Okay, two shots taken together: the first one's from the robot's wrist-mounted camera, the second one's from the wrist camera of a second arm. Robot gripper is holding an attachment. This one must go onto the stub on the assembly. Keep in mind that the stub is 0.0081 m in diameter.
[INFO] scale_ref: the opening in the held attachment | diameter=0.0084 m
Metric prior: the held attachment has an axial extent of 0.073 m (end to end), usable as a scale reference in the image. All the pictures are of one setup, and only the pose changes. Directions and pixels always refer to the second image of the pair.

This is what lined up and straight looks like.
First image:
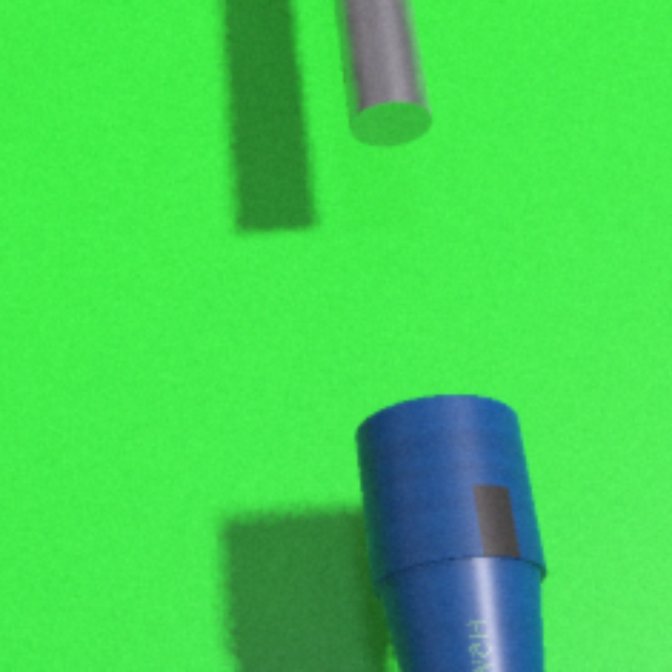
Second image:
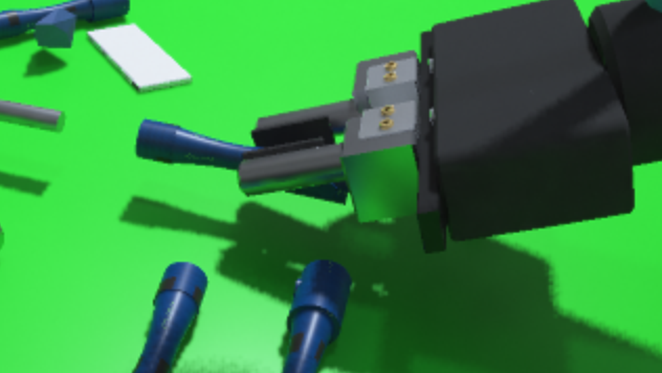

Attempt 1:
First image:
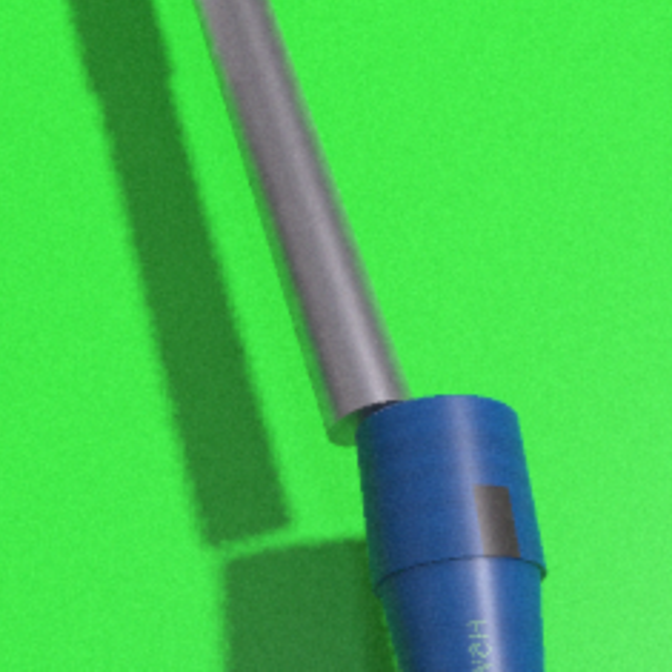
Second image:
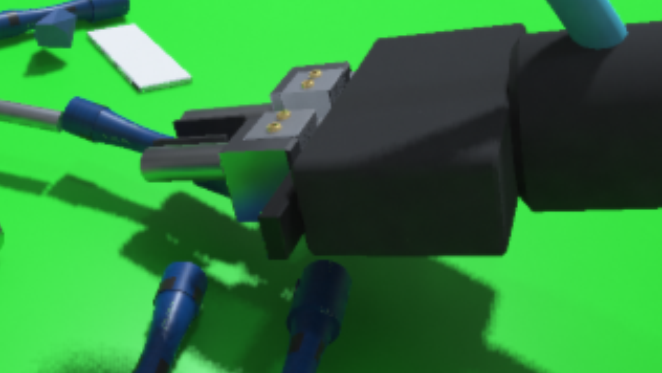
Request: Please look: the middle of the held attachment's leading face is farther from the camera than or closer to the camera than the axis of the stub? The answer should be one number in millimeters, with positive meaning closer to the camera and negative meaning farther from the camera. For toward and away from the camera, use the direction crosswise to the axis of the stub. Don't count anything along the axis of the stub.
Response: -4

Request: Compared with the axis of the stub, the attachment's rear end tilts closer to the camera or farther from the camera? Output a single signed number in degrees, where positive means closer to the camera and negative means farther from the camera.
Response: 8

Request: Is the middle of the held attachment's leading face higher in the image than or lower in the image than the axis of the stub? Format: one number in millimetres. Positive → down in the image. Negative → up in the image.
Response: -4
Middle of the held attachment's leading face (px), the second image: (71, 114)

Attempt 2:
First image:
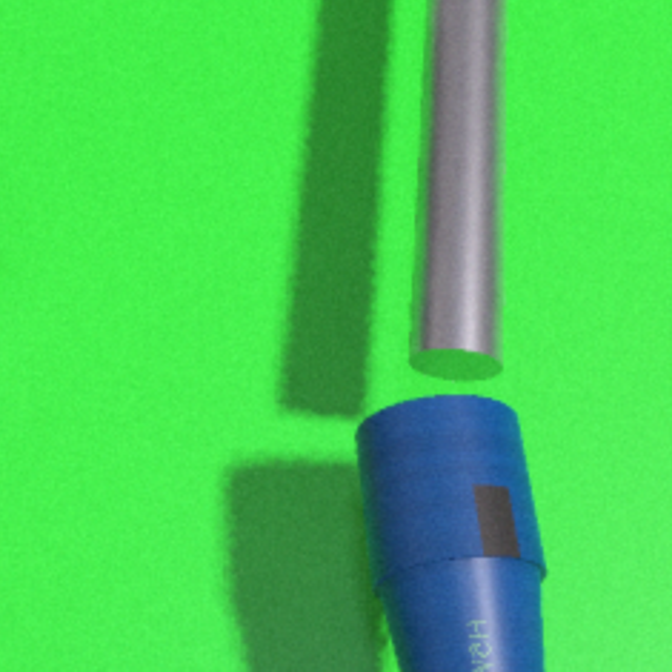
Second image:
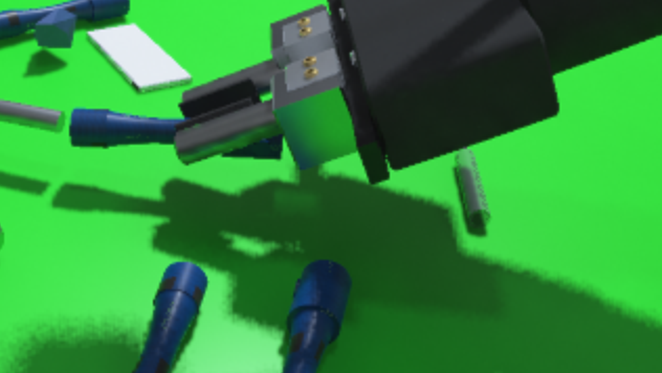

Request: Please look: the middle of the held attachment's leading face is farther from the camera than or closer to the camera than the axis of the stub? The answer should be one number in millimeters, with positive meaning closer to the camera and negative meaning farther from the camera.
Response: 1

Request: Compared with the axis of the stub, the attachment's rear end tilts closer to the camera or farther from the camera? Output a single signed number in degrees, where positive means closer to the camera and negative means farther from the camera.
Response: -7

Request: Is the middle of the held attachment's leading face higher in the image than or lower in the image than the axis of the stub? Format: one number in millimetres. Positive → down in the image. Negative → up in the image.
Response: 1
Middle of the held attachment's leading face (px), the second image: (73, 127)

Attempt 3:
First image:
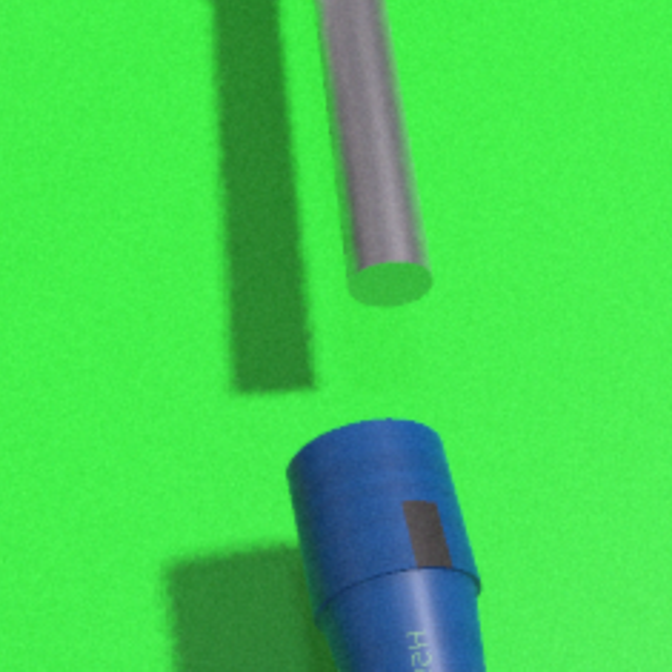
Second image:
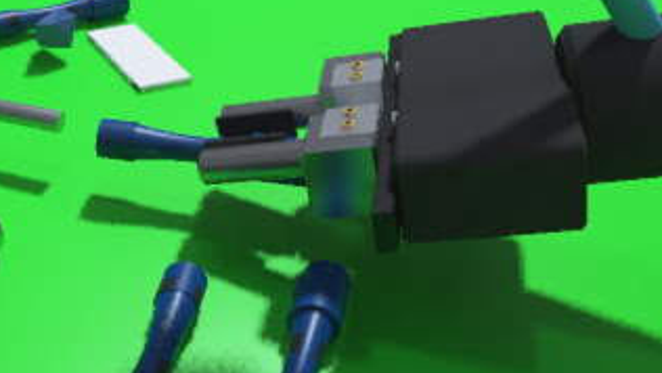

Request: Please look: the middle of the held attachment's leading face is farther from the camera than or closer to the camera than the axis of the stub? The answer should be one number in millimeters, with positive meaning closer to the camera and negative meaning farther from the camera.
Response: 4

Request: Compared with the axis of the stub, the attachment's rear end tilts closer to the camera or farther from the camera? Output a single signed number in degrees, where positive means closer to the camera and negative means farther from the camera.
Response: -4

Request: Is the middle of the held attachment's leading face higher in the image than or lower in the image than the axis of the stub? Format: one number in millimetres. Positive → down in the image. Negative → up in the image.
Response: 3
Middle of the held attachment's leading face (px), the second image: (100, 137)

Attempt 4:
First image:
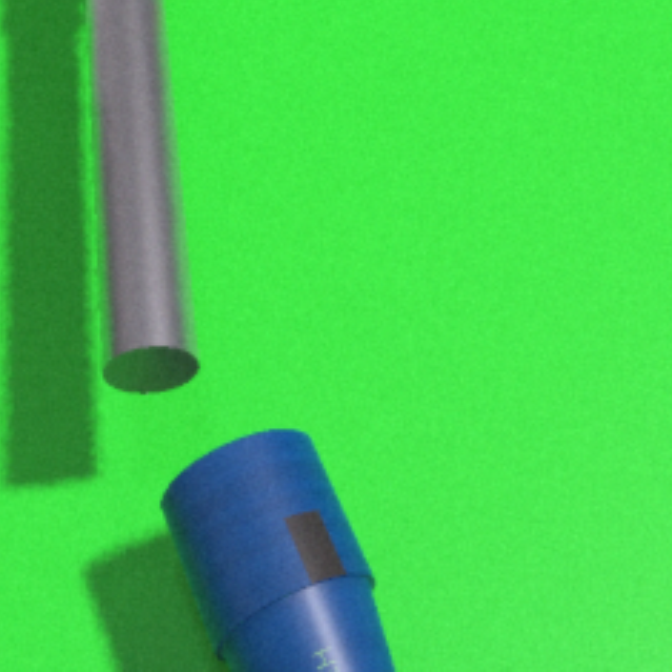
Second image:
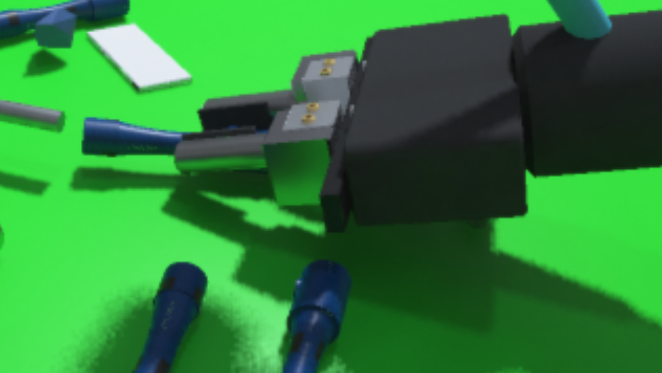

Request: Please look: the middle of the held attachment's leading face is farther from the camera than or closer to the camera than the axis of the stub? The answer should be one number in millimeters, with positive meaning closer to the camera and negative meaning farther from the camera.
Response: -9

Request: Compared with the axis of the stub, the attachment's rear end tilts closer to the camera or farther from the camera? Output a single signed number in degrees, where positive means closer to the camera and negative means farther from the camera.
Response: -15

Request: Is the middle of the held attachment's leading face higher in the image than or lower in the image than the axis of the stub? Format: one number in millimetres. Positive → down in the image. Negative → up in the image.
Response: 3
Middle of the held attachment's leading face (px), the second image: (83, 135)

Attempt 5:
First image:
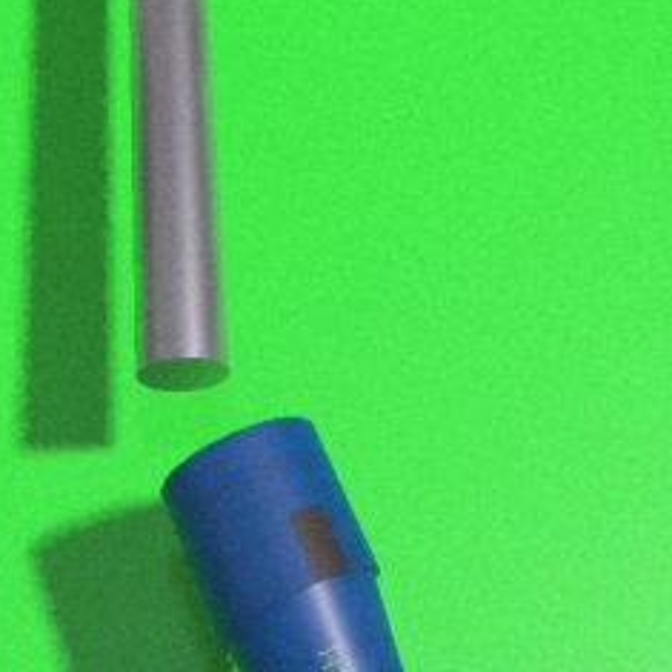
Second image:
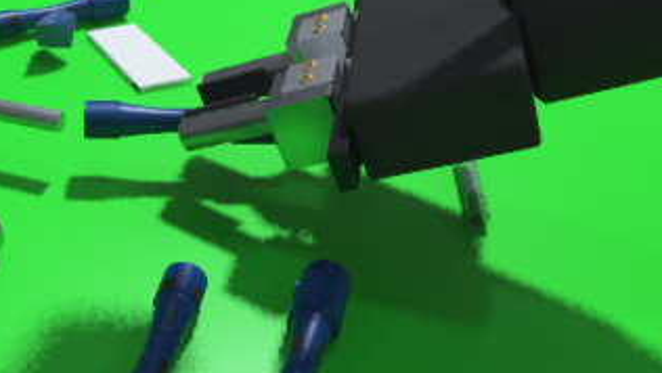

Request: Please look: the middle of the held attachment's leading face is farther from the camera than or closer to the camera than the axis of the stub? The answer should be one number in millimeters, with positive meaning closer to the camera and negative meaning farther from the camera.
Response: -3

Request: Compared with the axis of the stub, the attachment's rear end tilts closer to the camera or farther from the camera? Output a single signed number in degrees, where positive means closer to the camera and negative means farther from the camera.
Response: -16

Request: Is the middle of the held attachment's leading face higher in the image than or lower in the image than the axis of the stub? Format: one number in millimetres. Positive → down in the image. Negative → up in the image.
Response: -3
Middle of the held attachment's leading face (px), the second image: (84, 119)
